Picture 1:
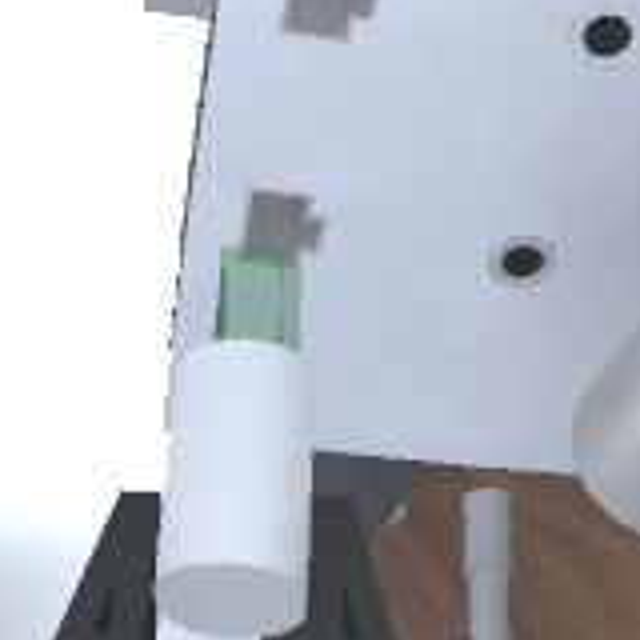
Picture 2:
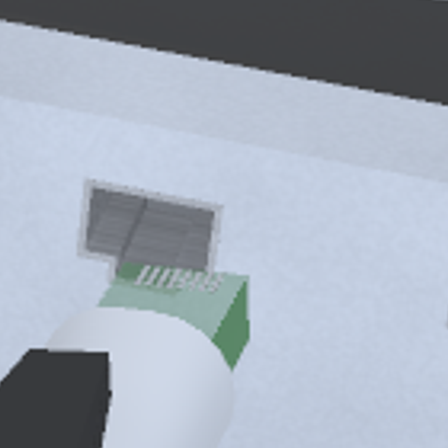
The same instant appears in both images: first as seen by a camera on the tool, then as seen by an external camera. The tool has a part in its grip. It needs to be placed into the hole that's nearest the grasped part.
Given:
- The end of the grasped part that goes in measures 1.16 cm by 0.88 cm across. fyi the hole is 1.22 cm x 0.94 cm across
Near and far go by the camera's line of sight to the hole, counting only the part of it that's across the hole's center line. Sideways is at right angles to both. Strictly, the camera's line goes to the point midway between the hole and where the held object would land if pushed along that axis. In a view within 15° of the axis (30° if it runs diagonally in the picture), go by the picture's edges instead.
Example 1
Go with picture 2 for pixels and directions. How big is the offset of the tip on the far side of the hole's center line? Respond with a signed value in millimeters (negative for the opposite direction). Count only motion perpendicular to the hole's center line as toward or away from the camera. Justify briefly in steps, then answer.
Picture 2: tip at [187, 299], hole at [149, 230]
Picture 1: tip at [253, 278], hole at [274, 229]
Let g be the gap along the axis, d the offset away from picture 2's camera, and s the offset to the right in picture 2
s ≈ 5.9 mm
In picture 2 it looks 4.3 mm out along the axis: 0.5 g + 0.86 d - 0.02 s = 4.3
In picture 1 it looks -2.1 mm across the axis (right is positive): 0.94 d + 0.34 s = -2.1
Solving: g = 16.3 mm, d = -4.4 mm
Answer: -4.4
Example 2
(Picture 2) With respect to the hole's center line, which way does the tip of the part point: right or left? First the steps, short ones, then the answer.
Tip at [187, 299]
20 mm back along its center line: [123, 408]
If it were straight, that would be at [142, 412]
The difference has a component of 18.9 px left
At about 11.74 px/mm, that's 18.9 / 11.74 = 1.6 mm
Its tail end leans asin(1.6 / 20) = 5° that way, so its tip points right
Answer: right
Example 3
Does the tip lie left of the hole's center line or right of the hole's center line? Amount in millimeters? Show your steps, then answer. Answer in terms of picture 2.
Tip at [187, 299], hole at [149, 230]
Gap along the axis ≈ 16.2 mm
Pushed straight in, it lands at [220, 219]
Its miss has a component of 61.0 px right
Scale that way ≈ 10.35 px/mm
Offset = 61.0 / 10.35 = 5.9 mm
Answer: right, 5.9 mm
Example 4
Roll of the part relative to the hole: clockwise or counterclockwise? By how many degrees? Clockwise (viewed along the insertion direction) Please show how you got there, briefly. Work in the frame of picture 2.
Across its tip, its midline runs from [127, 293] to [249, 306]
Matched to the hole, that would run from [127, 284] to [248, 314]
So it's rolled about 9° counterclockwise
Answer: counterclockwise, 9°
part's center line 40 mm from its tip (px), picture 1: [231, 593]
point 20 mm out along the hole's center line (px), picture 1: [268, 344]
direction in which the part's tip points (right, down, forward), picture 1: [0.02, -0.70, 0.71]
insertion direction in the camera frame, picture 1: [0.01, -0.64, 0.77]
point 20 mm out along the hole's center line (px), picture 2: [103, 331]
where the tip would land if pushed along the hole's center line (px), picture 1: [260, 187]
